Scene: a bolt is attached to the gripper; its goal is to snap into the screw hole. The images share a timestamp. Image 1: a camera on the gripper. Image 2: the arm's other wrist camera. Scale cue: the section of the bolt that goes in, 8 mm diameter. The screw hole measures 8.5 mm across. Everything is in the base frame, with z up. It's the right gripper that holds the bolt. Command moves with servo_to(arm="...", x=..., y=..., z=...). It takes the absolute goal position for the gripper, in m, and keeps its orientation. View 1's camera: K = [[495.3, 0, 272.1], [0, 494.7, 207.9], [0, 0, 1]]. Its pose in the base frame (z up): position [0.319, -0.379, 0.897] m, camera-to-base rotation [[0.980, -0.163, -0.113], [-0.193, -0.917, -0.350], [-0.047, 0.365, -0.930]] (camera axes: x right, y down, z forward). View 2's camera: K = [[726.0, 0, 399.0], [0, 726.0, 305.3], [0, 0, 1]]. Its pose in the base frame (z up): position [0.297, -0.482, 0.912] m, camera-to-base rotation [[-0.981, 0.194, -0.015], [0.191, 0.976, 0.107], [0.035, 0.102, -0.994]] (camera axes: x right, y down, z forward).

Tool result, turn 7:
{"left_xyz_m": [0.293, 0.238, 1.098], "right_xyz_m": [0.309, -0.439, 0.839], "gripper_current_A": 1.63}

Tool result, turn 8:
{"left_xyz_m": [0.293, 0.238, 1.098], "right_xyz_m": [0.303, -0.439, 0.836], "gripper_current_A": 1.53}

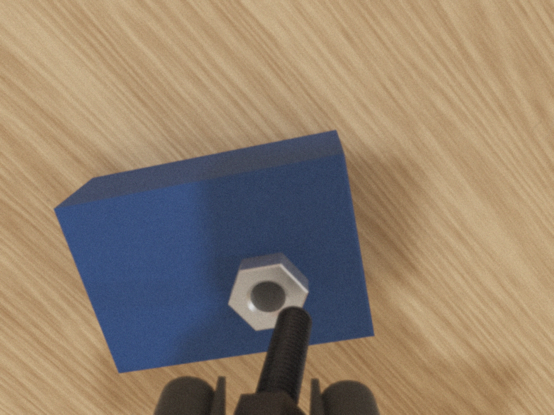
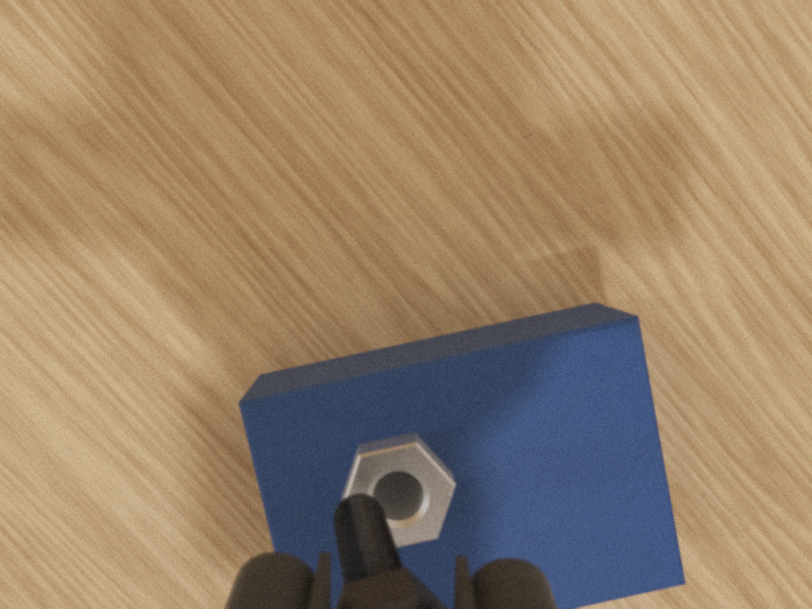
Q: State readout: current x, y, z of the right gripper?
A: [0.303, -0.439, 0.836]
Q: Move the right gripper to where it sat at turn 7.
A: servo_to(arm="right", x=0.309, y=-0.439, z=0.839)
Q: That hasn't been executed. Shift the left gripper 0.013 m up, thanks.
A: servo_to(arm="left", x=0.293, y=0.238, z=1.111)
